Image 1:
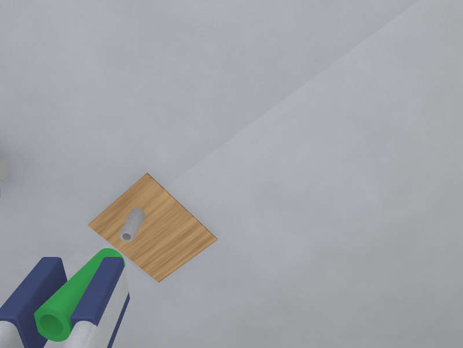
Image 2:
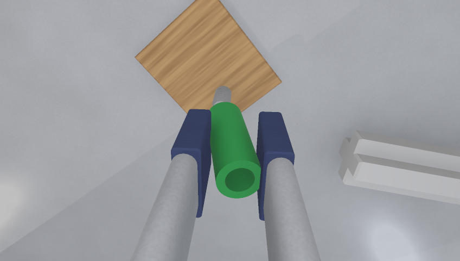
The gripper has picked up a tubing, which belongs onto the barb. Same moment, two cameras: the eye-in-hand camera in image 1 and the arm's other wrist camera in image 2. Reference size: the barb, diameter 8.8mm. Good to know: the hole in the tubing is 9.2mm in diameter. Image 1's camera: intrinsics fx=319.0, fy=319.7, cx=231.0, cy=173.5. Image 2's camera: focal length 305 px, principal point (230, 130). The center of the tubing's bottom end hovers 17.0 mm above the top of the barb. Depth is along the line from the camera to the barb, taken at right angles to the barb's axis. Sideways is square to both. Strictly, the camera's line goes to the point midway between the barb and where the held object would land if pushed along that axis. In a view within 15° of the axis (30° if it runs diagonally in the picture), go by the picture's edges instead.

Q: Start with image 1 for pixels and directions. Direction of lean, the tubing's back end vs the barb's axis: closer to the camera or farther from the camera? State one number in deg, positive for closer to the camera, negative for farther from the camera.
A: 0
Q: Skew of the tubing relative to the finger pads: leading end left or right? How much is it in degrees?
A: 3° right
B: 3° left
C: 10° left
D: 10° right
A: D
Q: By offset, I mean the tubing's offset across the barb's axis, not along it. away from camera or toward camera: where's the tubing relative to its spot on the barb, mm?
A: away from camera, 3 mm
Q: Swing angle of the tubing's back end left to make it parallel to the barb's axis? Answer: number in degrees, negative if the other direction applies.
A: -12
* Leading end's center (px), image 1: (111, 261)
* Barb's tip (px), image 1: (126, 236)
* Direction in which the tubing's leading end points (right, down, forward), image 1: [0.17, -0.31, 0.94]
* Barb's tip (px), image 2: (220, 107)
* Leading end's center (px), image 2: (224, 117)
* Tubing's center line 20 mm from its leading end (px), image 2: (230, 143)
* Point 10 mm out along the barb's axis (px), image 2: (219, 115)
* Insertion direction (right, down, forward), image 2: [0.04, -0.41, 0.91]
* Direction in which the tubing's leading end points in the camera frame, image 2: [-0.14, -0.51, 0.85]
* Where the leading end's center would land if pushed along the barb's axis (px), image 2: (226, 103)
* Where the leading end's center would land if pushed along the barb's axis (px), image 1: (122, 240)
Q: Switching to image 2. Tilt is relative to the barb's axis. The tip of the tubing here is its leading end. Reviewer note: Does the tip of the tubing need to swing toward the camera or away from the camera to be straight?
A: The tip needs to swing 5° away from the camera.
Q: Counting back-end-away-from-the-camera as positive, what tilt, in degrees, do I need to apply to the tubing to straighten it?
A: -5 degrees
